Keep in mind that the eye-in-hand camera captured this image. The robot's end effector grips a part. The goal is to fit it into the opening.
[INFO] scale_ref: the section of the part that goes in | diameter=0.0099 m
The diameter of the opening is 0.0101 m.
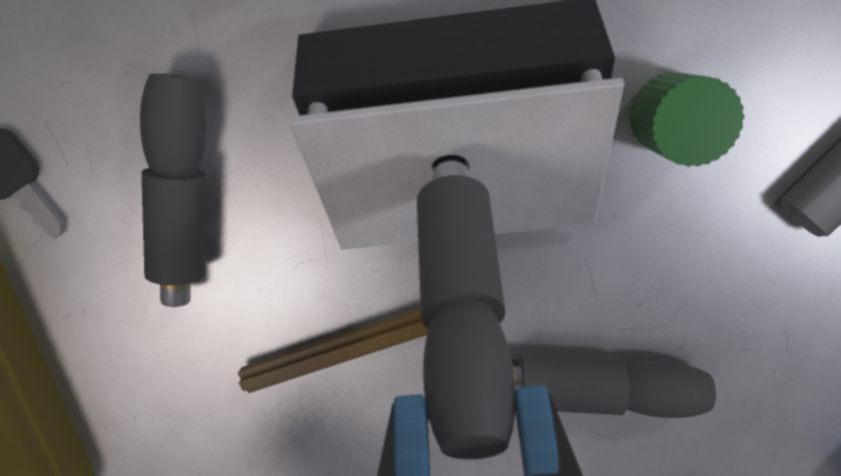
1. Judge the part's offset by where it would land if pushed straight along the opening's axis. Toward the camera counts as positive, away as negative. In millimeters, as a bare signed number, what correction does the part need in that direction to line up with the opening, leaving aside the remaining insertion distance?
-2.7

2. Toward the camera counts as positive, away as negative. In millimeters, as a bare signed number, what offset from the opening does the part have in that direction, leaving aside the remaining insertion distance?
2.7

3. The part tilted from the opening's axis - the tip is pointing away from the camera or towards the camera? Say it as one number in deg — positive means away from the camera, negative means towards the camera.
5

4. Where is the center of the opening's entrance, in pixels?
(449, 168)

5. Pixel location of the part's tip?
(450, 173)

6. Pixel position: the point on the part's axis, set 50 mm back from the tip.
(464, 335)

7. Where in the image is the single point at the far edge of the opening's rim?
(450, 179)

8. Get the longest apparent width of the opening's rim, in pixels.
36 px

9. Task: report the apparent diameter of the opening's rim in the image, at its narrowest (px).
24 px

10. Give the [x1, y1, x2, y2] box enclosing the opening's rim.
[431, 155, 467, 179]

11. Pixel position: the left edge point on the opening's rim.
(431, 169)

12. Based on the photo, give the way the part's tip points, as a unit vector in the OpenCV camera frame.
[-0.03, -0.78, 0.62]

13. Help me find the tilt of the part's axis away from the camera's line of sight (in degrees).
46 degrees

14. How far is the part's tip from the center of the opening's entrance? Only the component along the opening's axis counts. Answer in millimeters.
4.2 mm

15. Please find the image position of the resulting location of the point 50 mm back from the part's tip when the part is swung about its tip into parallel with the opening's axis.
(466, 343)

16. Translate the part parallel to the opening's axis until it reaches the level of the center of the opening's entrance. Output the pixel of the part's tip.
(449, 161)
